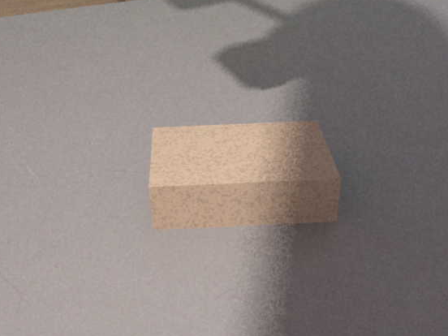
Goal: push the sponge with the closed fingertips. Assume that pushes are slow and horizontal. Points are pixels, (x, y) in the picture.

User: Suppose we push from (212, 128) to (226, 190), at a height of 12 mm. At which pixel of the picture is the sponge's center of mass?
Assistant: (239, 172)

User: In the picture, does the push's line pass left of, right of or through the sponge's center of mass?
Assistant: Left of it

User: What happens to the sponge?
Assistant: It slides, and turns counterclockwise by about 35° (seen from above).
